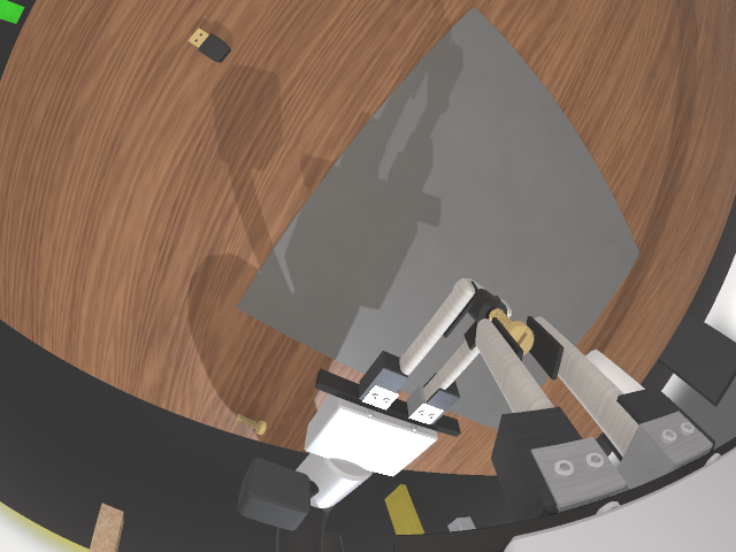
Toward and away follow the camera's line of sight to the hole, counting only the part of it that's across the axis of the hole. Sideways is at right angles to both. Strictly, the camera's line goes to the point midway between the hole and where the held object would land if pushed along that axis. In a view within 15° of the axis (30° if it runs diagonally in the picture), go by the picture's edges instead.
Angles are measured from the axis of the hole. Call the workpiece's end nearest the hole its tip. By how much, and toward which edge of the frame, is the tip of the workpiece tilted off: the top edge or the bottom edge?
4.3° toward the top edge
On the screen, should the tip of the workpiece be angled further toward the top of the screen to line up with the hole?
No
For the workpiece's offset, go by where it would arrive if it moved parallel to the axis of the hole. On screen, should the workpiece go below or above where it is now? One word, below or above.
below
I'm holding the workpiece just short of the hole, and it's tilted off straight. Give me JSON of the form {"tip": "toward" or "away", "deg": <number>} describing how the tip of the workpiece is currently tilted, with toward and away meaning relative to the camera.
{"tip": "away", "deg": 6.1}
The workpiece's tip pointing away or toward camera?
away
